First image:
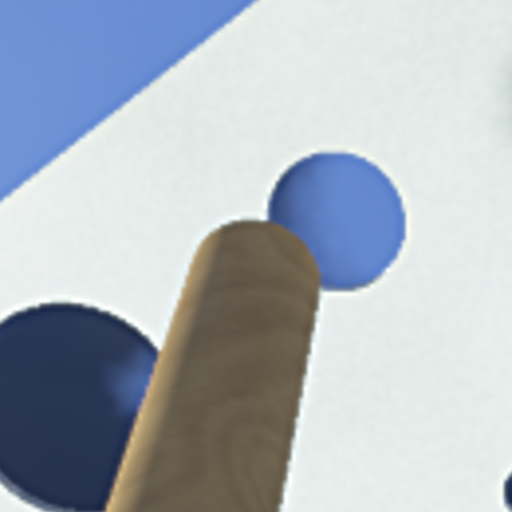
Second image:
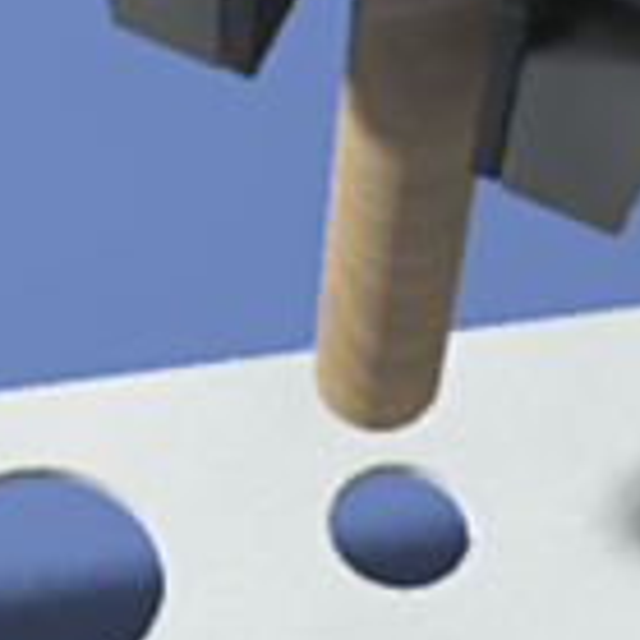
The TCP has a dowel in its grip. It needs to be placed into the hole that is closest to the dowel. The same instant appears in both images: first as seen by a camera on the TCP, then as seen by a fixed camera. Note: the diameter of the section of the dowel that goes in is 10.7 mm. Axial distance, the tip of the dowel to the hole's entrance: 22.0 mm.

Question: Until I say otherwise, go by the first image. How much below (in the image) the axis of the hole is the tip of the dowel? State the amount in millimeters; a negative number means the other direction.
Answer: -0.2
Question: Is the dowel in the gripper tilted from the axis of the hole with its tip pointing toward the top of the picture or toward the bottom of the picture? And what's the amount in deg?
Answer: Up, 8 degrees
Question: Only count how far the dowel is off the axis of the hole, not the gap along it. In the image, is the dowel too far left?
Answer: Yes
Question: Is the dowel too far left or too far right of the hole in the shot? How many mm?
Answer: Left, 4.1 mm
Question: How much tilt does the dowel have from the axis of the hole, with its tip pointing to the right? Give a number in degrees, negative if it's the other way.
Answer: -2
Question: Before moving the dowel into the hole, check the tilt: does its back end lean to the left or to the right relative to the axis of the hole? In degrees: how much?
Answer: Right, 2 degrees
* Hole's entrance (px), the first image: [336, 222]
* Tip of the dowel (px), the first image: [255, 282]
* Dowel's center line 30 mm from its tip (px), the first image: [209, 457]
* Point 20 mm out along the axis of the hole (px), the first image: [309, 279]
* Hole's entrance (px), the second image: [400, 525]
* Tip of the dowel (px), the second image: [377, 373]
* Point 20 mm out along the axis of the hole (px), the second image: [420, 406]
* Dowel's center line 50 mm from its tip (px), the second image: [416, 90]
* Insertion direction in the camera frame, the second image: [-0.02, 0.59, 0.81]
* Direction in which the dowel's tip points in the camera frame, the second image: [0.01, 0.47, 0.88]
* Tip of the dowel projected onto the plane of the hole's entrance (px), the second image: [357, 505]
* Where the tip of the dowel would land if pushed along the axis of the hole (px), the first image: [290, 220]
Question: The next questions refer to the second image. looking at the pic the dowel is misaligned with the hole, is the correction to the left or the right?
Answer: to the right
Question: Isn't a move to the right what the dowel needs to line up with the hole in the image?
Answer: Yes
